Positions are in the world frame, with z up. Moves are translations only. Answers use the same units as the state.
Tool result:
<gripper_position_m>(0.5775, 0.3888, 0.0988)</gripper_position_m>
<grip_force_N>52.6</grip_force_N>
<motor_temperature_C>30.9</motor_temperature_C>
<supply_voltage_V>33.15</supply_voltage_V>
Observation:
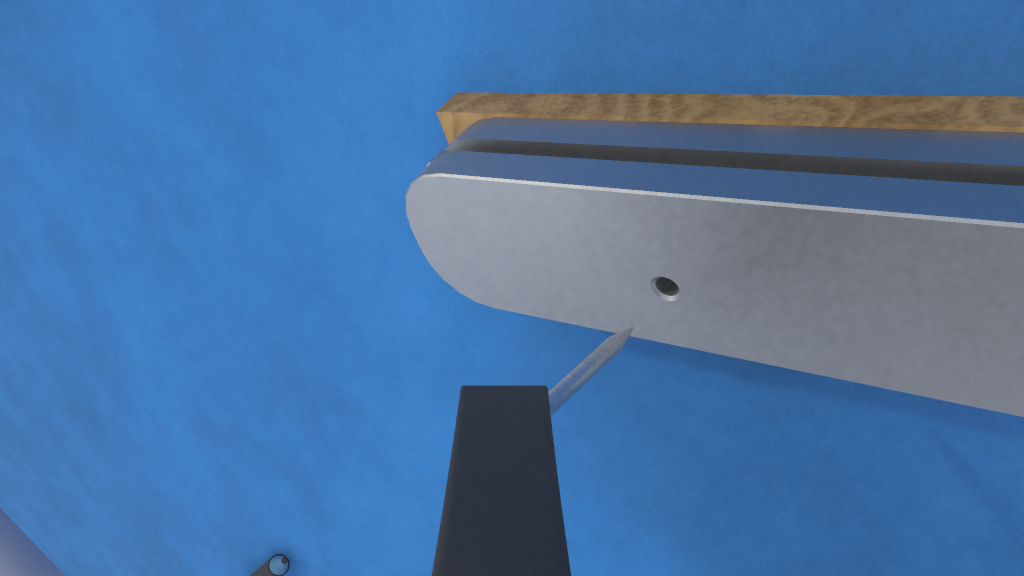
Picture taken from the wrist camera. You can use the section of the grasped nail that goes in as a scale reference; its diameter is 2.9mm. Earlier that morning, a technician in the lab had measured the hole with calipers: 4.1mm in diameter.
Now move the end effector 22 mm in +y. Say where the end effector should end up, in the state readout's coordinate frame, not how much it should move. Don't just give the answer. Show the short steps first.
Now at (0.5775, 0.3888, 0.0988)
Move by (0.0000, 0.0220, 0.0000)
x: 0.5775 + 0.0000 = 0.5775
y: 0.3888 + 0.0220 = 0.4108
z: 0.0988 + 0.0000 = 0.0988
Answer: (0.5775, 0.4108, 0.0988)

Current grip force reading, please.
52.6 N
